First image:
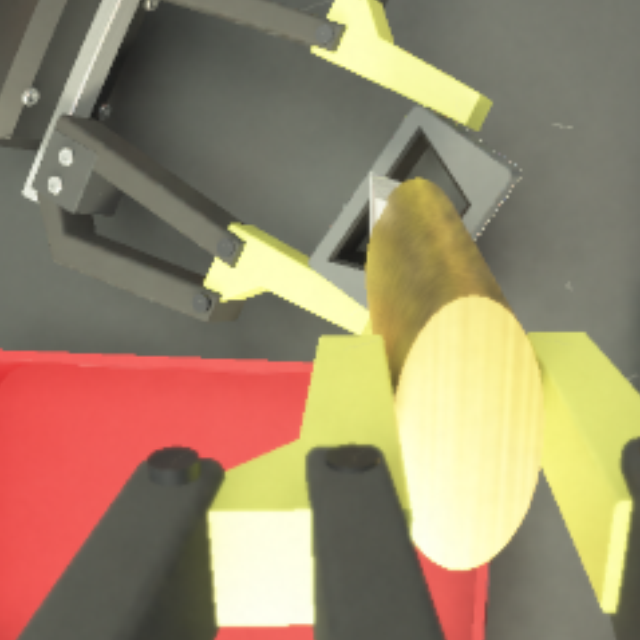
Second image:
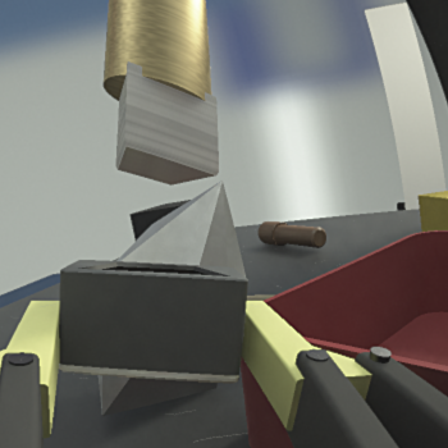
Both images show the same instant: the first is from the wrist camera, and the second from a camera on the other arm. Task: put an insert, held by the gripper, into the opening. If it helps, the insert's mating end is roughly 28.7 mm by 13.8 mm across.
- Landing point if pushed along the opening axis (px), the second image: (155, 265)
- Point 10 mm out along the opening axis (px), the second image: (156, 227)
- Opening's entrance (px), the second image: (155, 267)
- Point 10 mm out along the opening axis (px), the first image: (398, 222)
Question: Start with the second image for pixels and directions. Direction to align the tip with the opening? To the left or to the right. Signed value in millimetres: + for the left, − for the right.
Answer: 0
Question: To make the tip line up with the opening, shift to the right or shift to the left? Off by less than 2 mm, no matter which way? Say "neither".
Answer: neither
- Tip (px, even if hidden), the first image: (406, 244)
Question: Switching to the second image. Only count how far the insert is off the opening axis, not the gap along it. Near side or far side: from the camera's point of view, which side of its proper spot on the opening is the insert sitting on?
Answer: Far side
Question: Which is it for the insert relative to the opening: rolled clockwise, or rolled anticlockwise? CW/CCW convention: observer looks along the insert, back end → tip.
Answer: Anticlockwise
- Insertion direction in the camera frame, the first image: [0.27, -0.19, 0.94]
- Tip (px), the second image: (159, 169)
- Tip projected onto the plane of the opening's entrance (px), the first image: (428, 234)
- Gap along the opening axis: 25 mm
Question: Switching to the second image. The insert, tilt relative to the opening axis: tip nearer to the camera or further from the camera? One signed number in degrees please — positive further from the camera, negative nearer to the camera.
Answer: -19
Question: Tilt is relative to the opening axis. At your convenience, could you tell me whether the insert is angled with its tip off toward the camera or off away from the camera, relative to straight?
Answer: Toward
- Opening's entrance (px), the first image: (407, 219)
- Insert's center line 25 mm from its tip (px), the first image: (418, 283)
